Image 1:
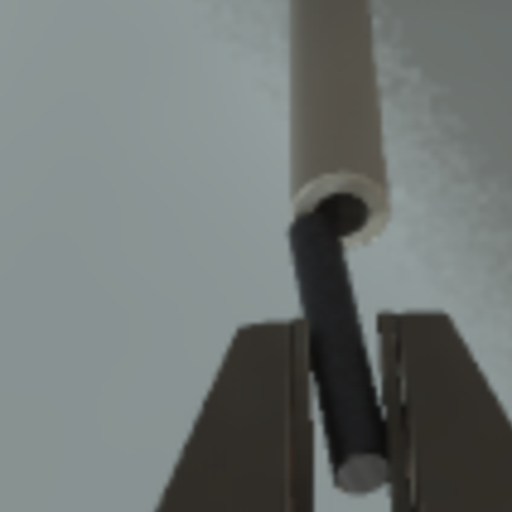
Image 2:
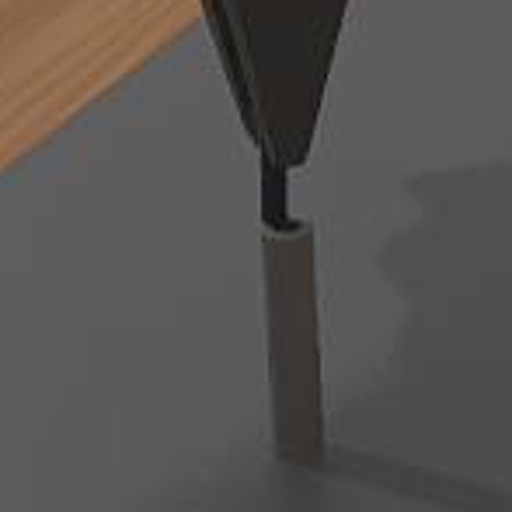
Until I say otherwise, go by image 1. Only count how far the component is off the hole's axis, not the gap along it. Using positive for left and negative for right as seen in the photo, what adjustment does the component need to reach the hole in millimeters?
-2.6 mm

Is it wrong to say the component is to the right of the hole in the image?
Yes

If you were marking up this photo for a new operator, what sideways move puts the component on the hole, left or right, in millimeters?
Right, 2.6 mm

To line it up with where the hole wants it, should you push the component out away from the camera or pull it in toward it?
Pull in

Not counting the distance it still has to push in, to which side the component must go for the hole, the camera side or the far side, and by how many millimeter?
To the camera side, 1.3 mm.

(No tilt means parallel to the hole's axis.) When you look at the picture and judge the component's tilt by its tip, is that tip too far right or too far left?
The tip is too far left.
